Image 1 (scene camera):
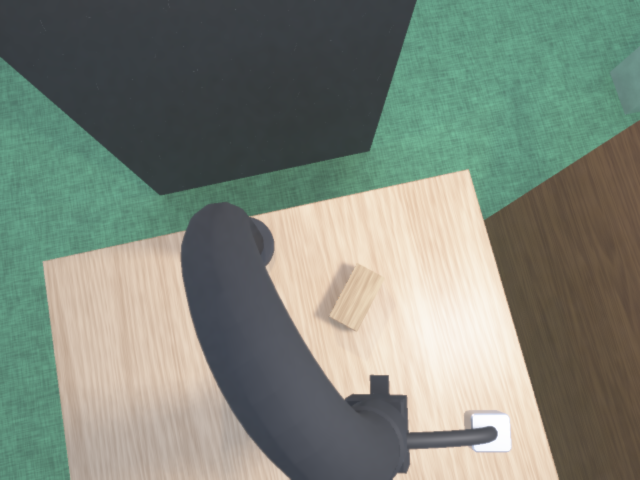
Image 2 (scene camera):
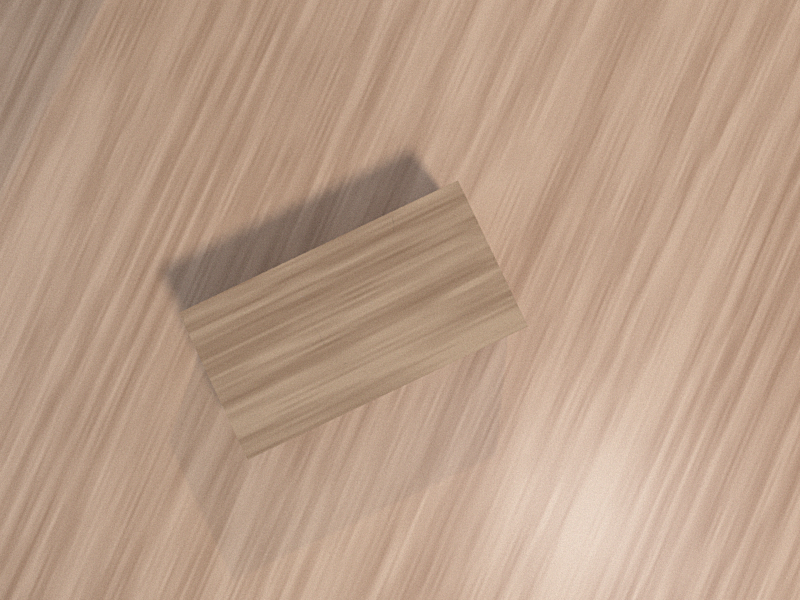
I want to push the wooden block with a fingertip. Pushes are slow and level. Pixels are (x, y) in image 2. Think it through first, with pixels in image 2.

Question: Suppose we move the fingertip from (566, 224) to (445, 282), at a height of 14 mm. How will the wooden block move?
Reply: Center of mass: (357, 319)
Looking along the push, its line passes 1 mm left of the center of mass.
That leaves almost no lever to turn it.
Answer: It slides along with almost no turn.
